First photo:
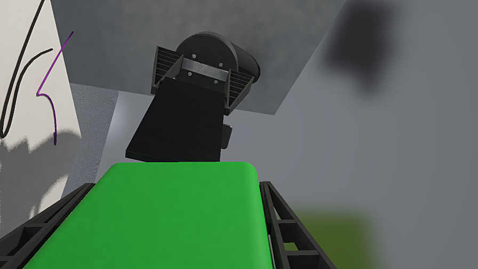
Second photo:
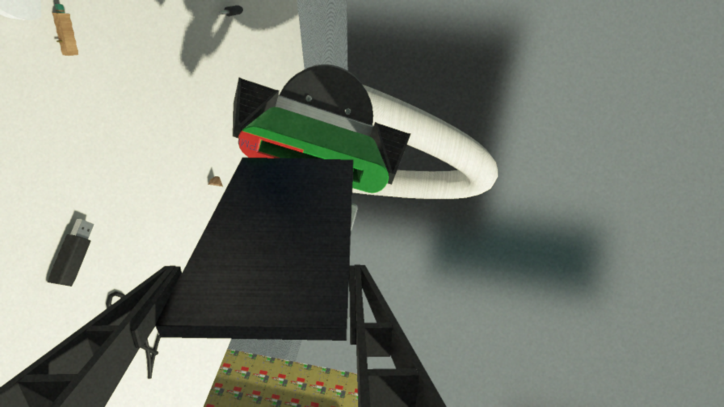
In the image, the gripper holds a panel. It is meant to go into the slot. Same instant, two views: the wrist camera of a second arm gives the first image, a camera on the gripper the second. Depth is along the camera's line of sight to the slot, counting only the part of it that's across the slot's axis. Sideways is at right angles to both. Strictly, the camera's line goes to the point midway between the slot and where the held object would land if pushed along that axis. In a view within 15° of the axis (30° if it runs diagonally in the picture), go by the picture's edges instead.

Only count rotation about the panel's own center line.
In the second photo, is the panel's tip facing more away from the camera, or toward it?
away
